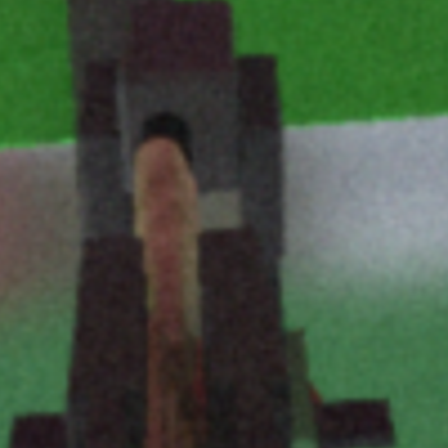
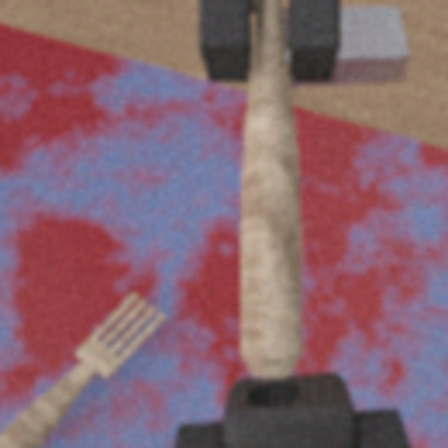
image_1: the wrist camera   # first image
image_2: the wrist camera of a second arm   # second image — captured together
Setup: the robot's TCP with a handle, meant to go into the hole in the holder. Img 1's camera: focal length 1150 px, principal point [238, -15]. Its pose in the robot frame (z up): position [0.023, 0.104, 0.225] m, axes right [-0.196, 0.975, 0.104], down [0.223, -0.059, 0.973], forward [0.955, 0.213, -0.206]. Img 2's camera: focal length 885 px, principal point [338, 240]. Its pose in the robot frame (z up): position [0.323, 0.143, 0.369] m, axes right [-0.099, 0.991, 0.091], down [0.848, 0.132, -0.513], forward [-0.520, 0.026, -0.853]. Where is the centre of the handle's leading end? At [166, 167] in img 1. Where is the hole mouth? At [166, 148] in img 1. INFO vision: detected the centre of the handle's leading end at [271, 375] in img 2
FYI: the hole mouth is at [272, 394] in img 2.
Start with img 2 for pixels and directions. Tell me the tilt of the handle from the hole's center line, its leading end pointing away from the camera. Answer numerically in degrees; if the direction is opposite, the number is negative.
-9

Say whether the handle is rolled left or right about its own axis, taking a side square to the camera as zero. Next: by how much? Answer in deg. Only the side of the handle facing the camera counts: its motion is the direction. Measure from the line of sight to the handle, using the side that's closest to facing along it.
Right, 20°

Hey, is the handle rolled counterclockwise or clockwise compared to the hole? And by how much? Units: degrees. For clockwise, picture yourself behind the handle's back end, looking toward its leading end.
Counterclockwise, 20°

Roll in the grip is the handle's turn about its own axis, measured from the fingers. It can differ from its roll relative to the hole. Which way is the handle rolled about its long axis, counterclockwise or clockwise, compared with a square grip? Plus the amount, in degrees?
Counterclockwise, 20°
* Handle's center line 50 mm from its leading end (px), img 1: [172, 289]
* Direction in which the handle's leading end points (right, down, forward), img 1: [-0.08, -0.24, 0.97]
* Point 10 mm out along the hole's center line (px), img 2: [269, 343]
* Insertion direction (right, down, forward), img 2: [0.06, 0.99, 0.09]
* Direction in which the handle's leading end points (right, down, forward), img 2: [0.01, 1.00, -0.08]
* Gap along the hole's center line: 4.2 mm
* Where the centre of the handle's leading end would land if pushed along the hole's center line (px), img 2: [272, 396]
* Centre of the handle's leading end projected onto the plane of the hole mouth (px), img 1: [166, 156]

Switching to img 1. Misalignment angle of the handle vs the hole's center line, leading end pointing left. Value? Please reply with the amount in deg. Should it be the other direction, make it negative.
2

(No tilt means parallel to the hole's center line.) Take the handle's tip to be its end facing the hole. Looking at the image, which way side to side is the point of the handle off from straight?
Left
